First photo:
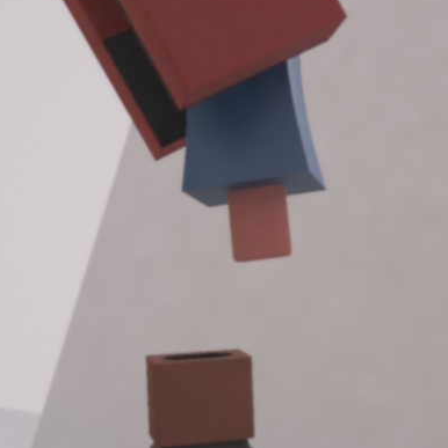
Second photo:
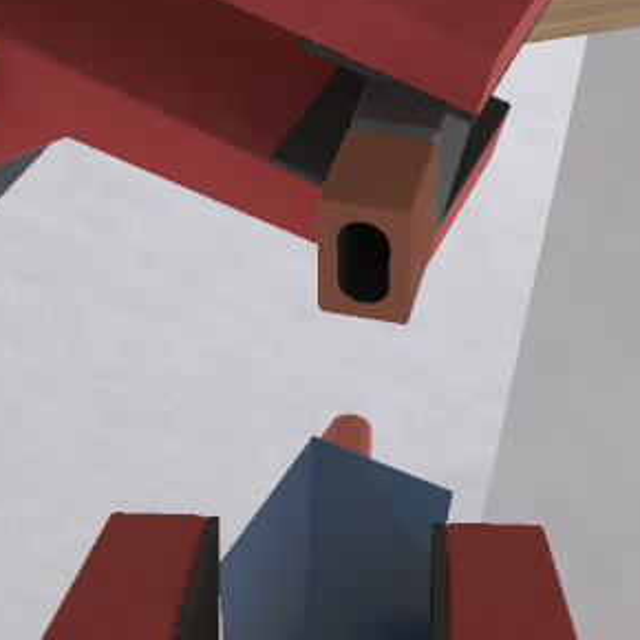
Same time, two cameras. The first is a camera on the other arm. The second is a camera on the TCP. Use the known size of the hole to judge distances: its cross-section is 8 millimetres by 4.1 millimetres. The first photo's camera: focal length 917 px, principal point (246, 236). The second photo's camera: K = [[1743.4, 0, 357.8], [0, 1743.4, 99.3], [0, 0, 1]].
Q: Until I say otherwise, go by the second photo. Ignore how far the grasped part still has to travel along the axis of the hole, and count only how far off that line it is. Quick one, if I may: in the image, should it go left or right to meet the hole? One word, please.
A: left
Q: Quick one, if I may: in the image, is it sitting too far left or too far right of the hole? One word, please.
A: right
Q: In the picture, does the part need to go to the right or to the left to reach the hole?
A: It needs to go to the left.
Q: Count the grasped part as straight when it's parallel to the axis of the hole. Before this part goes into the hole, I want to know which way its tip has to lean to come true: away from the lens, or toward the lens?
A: Toward the lens
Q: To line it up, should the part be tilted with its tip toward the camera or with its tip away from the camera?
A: Tilt it 3° with its tip toward the camera.
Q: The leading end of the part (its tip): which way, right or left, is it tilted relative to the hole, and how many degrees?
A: Left, 11°
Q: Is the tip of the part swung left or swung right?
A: It's swung left.
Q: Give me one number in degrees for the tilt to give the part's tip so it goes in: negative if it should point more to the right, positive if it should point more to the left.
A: -11°
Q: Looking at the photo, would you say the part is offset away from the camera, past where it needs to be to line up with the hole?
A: Yes
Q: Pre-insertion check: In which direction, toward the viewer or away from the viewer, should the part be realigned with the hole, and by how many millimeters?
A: Toward the viewer, 7.8 mm
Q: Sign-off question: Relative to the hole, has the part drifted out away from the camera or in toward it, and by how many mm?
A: Out away from the camera, 7.8 mm
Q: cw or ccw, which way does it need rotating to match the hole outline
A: ccw
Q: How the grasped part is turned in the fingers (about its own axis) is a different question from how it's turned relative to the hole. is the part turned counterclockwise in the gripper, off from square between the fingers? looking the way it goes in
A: no
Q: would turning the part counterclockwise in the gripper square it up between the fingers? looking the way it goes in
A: yes
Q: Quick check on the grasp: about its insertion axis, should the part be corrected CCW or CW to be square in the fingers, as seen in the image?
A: CCW
